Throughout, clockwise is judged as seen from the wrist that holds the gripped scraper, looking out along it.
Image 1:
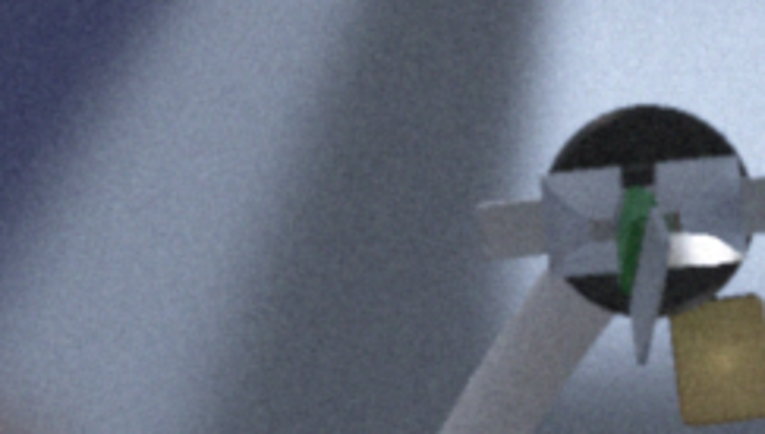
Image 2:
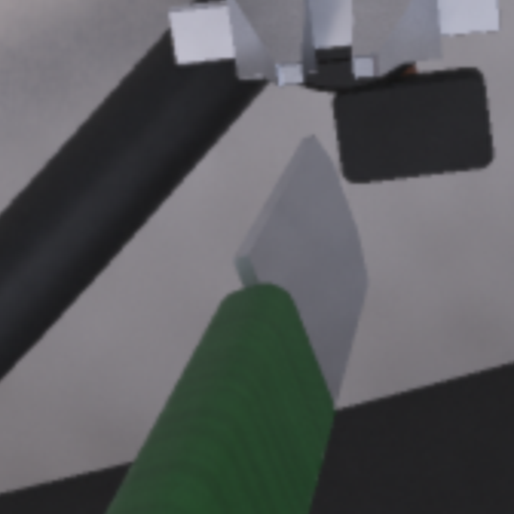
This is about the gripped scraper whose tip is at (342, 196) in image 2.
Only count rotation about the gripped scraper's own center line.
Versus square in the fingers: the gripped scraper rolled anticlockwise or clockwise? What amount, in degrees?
Anticlockwise, 17°

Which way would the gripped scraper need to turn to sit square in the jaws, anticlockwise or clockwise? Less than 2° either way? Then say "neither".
Clockwise
